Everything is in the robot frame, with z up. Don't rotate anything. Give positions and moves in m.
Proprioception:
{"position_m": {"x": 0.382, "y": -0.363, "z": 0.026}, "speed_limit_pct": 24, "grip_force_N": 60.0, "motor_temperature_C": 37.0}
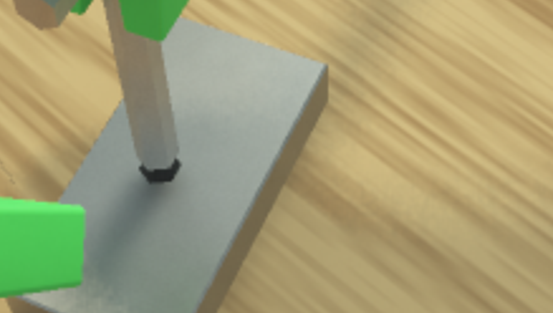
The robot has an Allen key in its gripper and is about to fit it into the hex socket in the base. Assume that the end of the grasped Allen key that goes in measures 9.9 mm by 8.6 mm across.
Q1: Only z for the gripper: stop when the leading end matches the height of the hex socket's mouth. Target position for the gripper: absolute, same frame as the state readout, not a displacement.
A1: {"x": 0.382, "y": -0.363, "z": 0.021}

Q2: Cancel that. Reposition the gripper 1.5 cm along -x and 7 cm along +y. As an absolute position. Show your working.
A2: Now at {"x": 0.382, "y": -0.363, "z": 0.026}
Move by {"x": -0.015, "y": 0.070, "z": 0.000}
x: 0.382 - 0.015 = 0.367
y: -0.363 + 0.070 = -0.293
z: 0.026 + 0.000 = 0.026
Answer: {"x": 0.367, "y": -0.293, "z": 0.026}
